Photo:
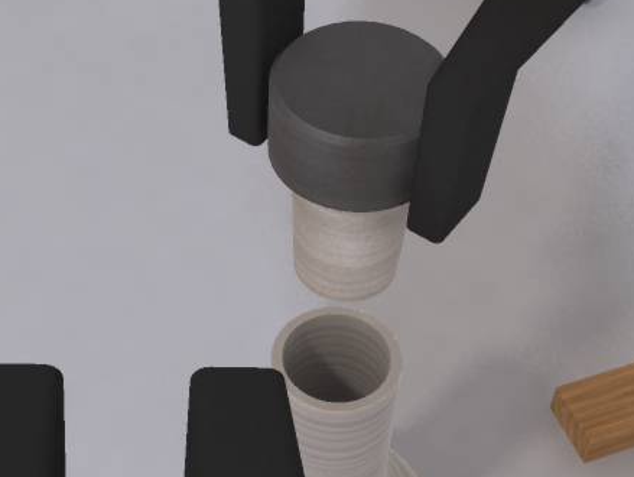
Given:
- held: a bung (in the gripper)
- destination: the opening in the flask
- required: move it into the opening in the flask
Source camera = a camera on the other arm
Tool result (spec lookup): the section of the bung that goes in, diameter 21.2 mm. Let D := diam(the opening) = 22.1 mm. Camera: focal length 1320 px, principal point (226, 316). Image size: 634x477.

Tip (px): (345, 262)
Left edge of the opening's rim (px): (282, 352)
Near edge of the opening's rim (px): (332, 402)
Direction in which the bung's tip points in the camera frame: [0.01, 0.62, 0.79]
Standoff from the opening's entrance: 30.0 mm
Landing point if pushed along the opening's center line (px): (336, 357)
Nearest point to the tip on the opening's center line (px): (345, 262)
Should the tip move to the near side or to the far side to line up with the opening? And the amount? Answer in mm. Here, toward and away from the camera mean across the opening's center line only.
Near side, 0.1 mm
